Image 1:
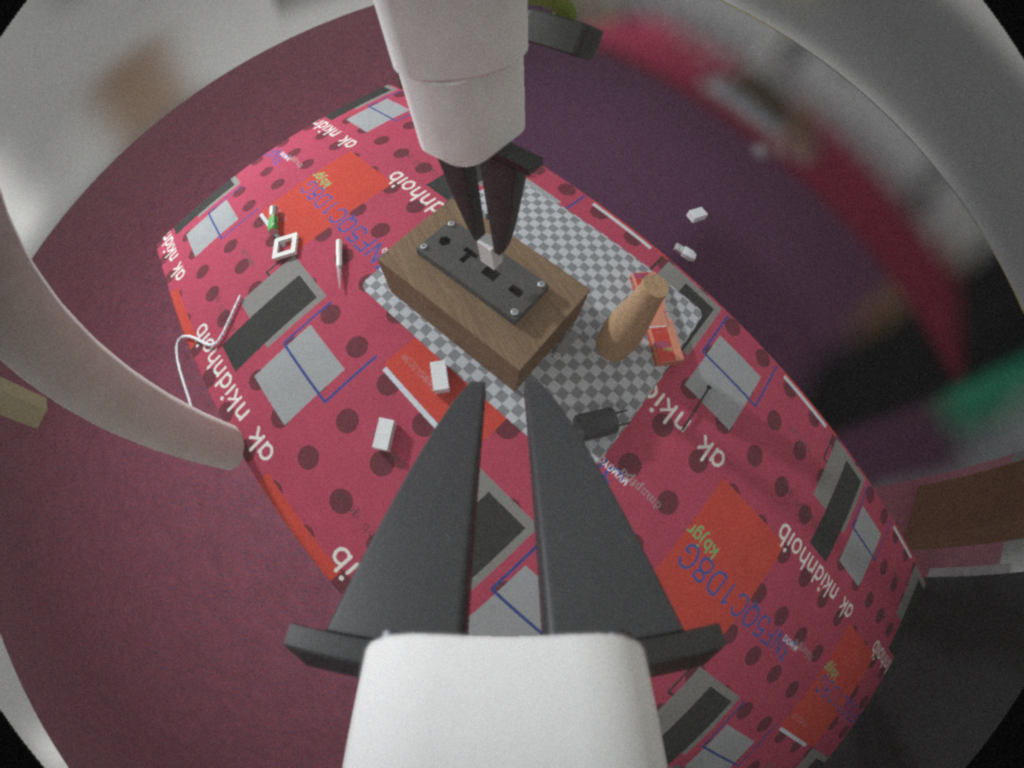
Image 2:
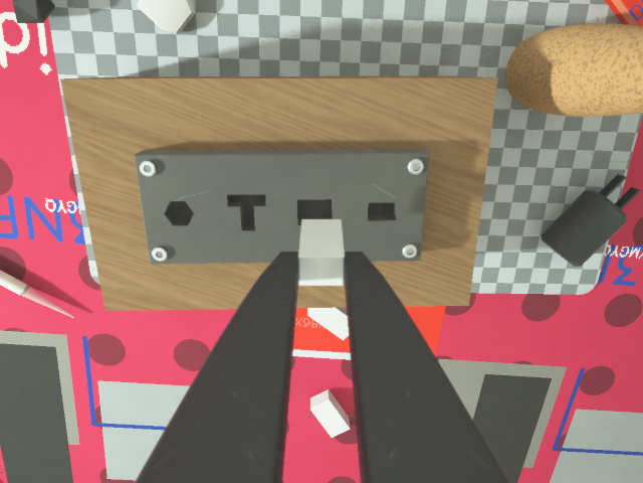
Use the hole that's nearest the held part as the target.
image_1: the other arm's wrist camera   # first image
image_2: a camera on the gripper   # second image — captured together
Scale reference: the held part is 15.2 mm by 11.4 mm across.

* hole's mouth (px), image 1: (490, 272)
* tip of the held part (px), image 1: (491, 261)
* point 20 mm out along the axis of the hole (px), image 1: (491, 259)
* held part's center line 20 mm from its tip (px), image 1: (489, 248)
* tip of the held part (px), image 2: (321, 232)
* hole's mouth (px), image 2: (315, 212)
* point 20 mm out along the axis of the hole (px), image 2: (315, 227)
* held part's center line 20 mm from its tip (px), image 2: (321, 256)
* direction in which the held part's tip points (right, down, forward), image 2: [0.00, -0.46, 0.89]
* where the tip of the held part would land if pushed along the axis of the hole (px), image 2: (320, 215)
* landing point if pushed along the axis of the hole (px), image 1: (491, 275)
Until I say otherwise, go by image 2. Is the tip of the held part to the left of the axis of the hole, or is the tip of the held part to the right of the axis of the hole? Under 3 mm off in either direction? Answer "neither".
neither
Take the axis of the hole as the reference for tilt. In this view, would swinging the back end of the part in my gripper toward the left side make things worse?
Yes
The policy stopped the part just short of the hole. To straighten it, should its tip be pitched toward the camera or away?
Its tip should be pitched away from the camera.
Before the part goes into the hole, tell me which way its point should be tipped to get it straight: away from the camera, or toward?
Away
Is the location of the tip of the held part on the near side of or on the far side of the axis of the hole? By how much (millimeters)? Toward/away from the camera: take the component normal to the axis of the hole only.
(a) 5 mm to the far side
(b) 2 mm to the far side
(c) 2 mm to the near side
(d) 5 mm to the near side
b
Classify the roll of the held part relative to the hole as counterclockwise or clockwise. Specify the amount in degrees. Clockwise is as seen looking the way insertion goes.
0°
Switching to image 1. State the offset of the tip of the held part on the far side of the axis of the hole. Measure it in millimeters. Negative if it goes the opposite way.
-3
